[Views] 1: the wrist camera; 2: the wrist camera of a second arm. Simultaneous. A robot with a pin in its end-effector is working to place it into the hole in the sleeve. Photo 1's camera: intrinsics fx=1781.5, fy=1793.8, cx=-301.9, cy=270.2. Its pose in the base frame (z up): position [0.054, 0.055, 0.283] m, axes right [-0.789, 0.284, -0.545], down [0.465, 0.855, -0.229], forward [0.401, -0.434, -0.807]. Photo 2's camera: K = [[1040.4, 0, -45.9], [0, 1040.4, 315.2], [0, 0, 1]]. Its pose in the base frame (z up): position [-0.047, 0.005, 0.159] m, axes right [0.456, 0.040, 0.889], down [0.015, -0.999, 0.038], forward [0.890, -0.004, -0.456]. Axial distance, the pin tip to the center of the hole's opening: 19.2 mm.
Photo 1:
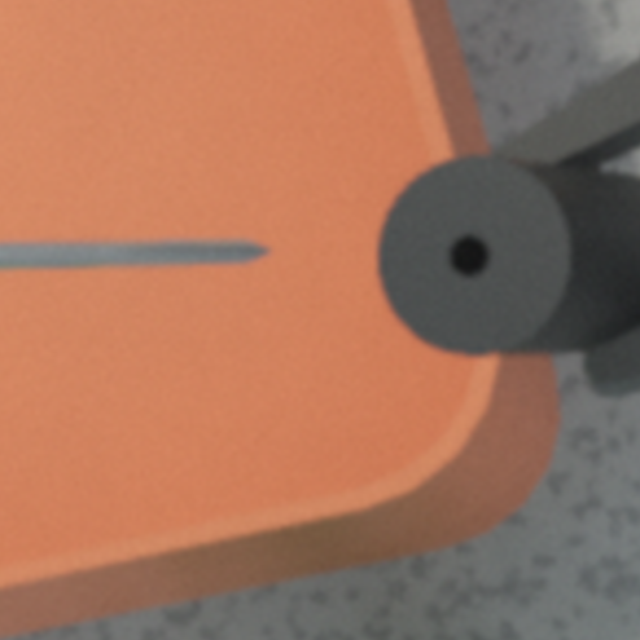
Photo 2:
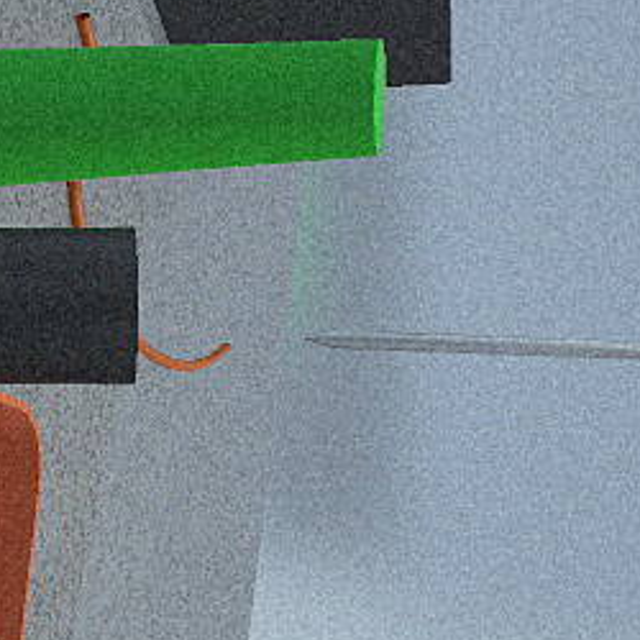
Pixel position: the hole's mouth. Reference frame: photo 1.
(469, 255)
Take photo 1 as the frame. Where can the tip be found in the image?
(271, 250)
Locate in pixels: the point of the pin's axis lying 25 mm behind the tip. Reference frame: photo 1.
(40, 255)
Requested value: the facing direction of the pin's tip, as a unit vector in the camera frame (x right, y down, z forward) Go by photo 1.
[0.85, -0.02, 0.52]
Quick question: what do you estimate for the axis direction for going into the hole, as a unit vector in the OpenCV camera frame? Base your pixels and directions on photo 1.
[0.78, 0.02, 0.63]
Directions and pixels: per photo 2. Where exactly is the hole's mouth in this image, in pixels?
(133, 305)
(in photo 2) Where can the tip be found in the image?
(304, 337)
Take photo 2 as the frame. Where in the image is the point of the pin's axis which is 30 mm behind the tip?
(569, 348)
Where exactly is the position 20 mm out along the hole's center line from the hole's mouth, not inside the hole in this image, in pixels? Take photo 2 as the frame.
(324, 305)
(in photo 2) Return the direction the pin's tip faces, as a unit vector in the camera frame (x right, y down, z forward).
[-1.00, -0.04, -0.02]
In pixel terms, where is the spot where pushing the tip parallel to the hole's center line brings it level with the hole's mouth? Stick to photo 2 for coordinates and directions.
(130, 337)
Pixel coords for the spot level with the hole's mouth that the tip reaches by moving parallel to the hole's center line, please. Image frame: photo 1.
(395, 256)
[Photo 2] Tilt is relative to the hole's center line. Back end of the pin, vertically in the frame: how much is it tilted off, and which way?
2°, down
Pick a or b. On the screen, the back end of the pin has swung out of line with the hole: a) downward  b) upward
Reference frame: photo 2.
a
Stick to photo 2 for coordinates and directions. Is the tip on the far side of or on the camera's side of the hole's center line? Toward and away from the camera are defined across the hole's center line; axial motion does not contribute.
Far side
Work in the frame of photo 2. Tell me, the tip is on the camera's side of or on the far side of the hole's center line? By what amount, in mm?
Far side, 5.8 mm
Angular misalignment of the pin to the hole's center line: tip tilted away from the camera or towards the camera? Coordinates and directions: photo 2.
Towards
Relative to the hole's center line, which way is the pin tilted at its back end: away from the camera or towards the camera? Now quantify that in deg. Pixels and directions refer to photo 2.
Away, 8°
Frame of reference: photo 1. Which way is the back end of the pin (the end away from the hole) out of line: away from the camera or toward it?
Away from the camera
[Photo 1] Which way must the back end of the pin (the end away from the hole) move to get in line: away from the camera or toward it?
Toward it
